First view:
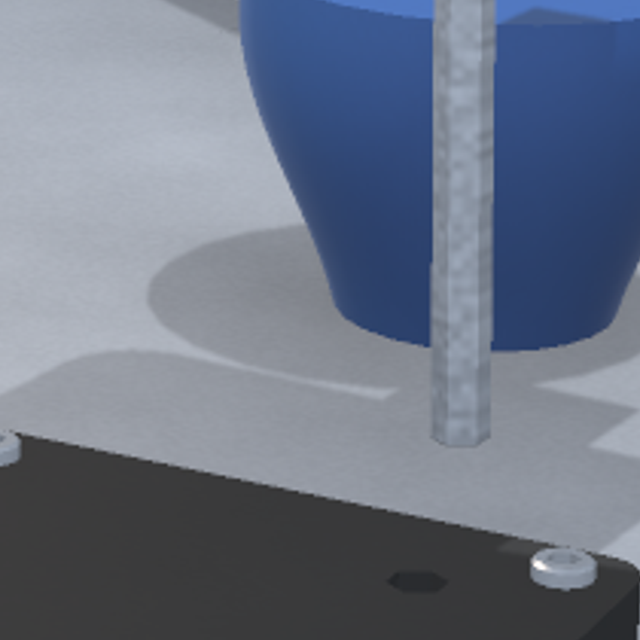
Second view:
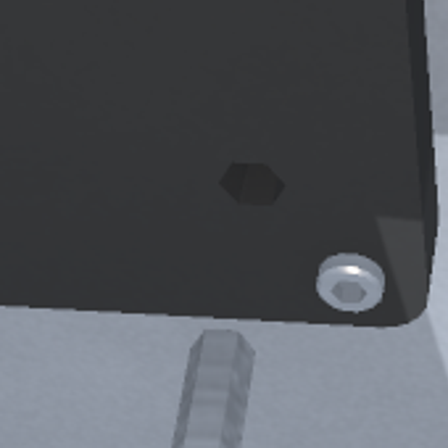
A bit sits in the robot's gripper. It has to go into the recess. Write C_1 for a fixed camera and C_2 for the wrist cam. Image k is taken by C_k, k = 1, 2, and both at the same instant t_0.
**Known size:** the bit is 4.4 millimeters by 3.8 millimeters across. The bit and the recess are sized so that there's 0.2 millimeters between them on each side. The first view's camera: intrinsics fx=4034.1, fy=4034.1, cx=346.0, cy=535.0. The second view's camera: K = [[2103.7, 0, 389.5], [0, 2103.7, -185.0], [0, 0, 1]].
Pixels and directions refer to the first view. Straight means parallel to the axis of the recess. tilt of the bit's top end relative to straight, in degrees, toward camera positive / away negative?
-5°

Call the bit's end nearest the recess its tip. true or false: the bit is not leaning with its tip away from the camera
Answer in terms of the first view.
true

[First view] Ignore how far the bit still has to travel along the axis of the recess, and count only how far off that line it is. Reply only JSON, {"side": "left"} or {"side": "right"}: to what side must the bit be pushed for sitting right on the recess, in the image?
{"side": "left"}

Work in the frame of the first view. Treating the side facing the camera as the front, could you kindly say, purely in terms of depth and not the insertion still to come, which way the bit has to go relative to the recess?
Toward the back

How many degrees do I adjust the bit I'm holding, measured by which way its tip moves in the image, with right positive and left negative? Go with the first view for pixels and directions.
-2°

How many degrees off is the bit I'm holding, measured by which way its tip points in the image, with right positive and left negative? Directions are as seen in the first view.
2°

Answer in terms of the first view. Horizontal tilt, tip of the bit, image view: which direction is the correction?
Left
